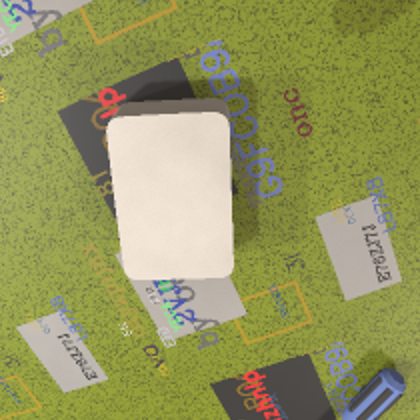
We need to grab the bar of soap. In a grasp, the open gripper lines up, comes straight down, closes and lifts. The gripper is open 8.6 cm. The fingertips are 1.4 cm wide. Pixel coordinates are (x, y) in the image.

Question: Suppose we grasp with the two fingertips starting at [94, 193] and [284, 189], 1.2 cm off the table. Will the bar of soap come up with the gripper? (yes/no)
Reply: yes
